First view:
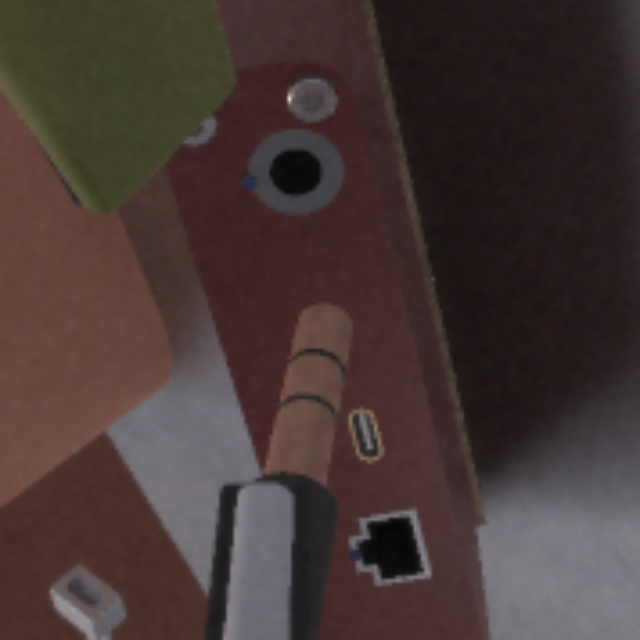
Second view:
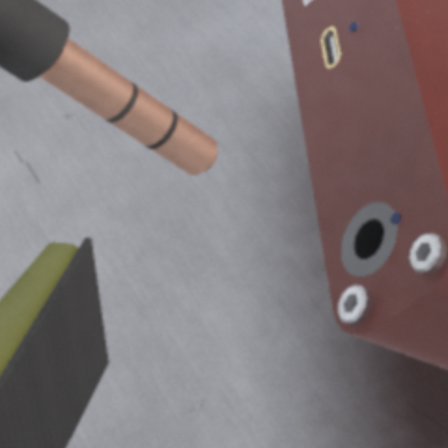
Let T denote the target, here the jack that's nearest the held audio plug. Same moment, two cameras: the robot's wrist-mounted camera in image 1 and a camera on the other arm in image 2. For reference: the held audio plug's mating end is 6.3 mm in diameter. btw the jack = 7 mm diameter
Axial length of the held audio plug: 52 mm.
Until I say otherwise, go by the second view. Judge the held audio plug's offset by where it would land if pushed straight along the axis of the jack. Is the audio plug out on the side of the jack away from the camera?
Yes
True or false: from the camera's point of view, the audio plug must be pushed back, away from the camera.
False
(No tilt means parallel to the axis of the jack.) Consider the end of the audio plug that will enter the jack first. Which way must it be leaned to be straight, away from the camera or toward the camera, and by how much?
Toward the camera, 2°
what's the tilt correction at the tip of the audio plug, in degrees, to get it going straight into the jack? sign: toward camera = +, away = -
+2°
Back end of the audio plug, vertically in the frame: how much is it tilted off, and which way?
8°, up
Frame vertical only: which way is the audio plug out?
Toward the top
